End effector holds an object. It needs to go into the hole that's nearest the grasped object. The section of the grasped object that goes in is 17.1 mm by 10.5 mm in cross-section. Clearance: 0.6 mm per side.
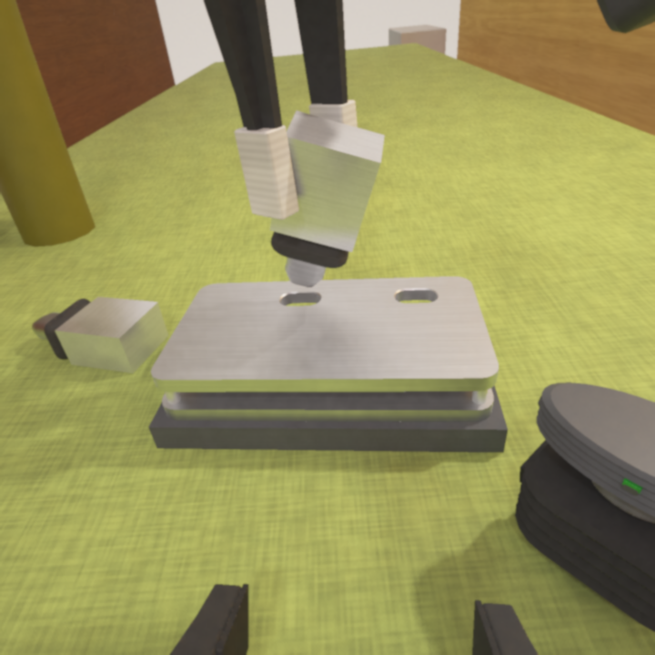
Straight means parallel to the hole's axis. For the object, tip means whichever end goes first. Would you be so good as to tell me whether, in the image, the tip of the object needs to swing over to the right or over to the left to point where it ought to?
It needs to swing 15° over to the right.

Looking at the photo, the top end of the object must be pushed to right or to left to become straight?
left

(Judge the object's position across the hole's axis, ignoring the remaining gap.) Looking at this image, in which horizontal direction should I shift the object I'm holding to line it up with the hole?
To the left.

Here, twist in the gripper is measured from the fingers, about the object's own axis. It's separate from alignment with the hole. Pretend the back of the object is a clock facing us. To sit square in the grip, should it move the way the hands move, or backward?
It should move the way the hands move, 31°.

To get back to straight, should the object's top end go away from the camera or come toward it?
Away

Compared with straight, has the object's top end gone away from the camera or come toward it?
Toward
